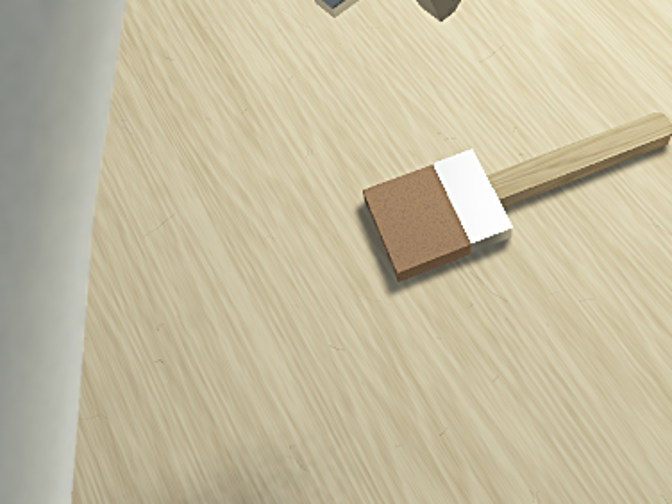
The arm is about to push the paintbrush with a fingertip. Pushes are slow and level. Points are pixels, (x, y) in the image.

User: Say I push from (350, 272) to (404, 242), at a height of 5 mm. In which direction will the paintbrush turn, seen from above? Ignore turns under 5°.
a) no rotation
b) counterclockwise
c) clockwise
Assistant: a
